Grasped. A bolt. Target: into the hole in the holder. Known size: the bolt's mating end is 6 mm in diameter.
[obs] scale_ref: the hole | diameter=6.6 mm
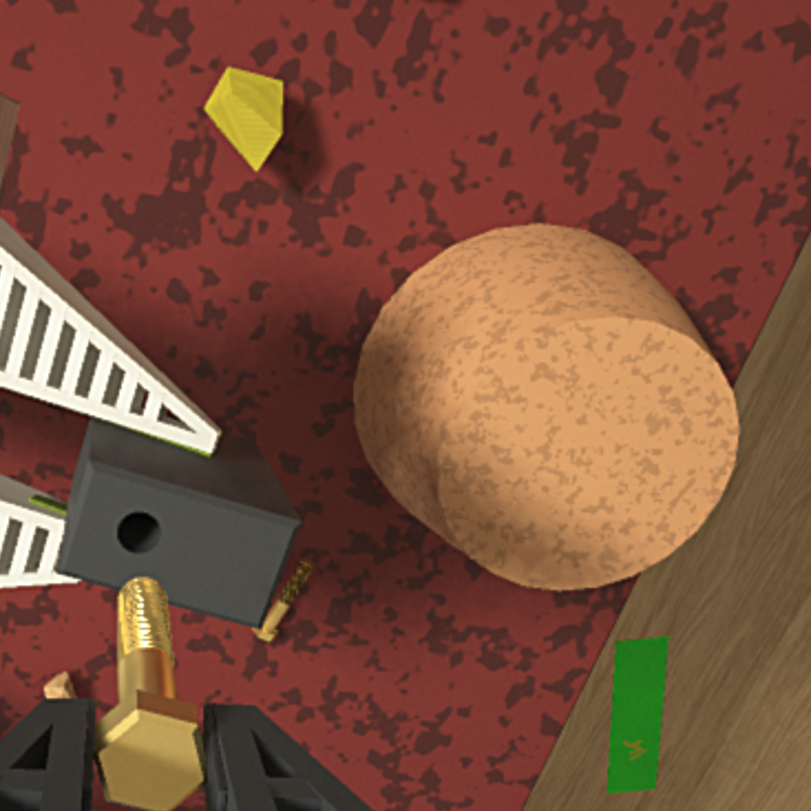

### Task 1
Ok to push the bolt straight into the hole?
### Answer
Yes. It's lined up and straight, so push it straight in.
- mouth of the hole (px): [139, 532]
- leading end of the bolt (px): [142, 598]
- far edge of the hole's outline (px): [140, 553]
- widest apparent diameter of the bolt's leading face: 47 px
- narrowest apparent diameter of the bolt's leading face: 44 px
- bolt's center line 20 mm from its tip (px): [146, 670]
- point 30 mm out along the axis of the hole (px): [143, 610]
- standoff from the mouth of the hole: 26.4 mm
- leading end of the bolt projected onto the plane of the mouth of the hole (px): [139, 532]
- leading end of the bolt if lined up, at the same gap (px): [142, 598]
